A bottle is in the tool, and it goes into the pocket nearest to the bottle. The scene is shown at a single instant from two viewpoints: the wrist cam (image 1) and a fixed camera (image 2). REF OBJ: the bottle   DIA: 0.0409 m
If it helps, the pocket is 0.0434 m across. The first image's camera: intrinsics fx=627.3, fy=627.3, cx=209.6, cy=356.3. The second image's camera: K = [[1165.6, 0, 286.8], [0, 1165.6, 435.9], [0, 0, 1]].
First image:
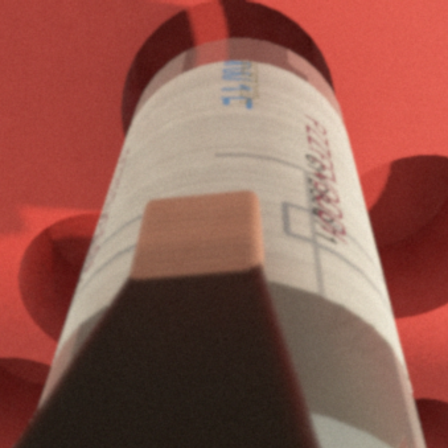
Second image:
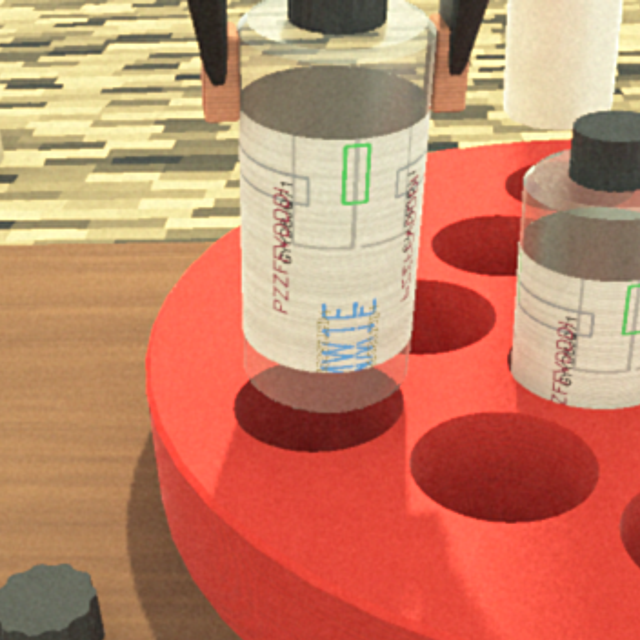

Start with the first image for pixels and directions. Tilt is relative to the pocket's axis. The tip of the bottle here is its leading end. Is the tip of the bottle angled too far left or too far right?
Too far right
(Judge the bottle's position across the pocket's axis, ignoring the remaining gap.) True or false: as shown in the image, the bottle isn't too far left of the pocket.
True
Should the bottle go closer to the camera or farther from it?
Closer
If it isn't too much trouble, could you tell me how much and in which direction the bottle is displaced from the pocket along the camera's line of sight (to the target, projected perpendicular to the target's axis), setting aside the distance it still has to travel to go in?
2.4 mm away from the camera
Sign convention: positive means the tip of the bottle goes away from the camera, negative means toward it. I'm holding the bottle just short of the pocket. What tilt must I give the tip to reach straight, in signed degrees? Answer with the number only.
3
